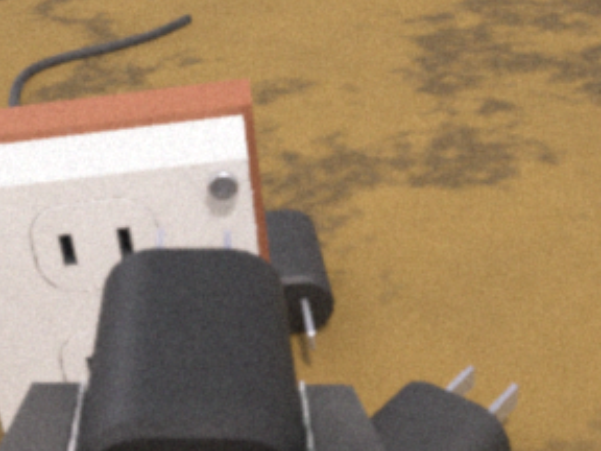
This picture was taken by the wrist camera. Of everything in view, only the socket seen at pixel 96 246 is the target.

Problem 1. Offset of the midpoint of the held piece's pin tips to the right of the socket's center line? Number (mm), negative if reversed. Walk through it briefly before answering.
Tip at (194, 242), socket at (96, 246)
Gap along the axis ≈ 18.7 mm
Pushed straight in, it lands at (194, 197)
Its miss has a component of 92.1 px right
Scale that way ≈ 4.69 px/mm
Offset = 92.1 / 4.69 = 19.6 mm
=> 19.6

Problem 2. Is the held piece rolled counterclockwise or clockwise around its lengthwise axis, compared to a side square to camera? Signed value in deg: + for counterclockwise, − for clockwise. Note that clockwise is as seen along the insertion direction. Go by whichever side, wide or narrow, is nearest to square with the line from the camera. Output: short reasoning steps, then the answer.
Across its tip, its midline runs from (157, 242) to (230, 242)
Square to the camera, that would run from (157, 242) to (230, 242)
So it's rolled about 0°
=> 0

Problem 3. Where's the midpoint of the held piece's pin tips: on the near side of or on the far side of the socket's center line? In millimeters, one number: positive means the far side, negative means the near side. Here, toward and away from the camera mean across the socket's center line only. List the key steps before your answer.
Tip at (194, 242), socket at (96, 246)
Gap along the axis ≈ 18.7 mm
Pushed straight in, it lands at (194, 197)
Its miss has a component of 59.1 px to the near side
Scale that way ≈ 4.09 px/mm
Offset = 59.1 / 4.09 = 14.4 mm
=> -14.4

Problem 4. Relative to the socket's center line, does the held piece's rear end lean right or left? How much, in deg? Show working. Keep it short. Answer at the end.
Tip at (194, 242)
50 mm back along its center line: (192, 416)
If it were straight, that would be at (192, 416)
The difference has a component of 0.0 px left
At about 6.85 px/mm, that's 0.0 / 6.85 = 0.0 mm
Its rear end leans asin(0.0 / 50) = 0° that way
=> 0°

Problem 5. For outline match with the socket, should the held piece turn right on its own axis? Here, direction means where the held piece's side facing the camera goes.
No

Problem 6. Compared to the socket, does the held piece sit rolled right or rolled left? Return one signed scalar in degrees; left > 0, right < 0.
-8
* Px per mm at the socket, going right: 4.6
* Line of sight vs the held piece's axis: 30°
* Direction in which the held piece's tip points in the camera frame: [0.00, -0.45, 0.89]
